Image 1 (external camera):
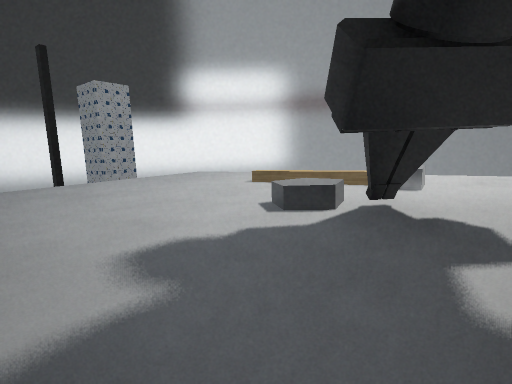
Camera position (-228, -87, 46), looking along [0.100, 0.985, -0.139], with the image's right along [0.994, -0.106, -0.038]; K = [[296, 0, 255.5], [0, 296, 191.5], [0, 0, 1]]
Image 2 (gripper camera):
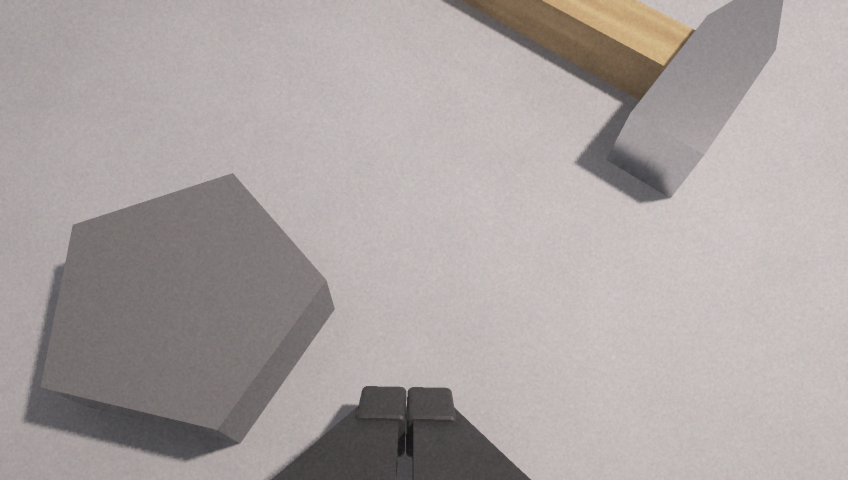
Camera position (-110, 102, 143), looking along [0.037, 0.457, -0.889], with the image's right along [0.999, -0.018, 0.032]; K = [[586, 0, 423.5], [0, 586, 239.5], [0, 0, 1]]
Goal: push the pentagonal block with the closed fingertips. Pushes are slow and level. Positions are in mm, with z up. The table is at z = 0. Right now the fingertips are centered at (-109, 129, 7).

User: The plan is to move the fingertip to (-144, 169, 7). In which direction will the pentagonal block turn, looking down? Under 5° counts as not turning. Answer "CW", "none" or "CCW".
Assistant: CCW

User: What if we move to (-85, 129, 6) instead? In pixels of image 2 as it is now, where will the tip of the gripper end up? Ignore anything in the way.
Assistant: (513, 405)

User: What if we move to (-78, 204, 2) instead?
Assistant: (510, 148)
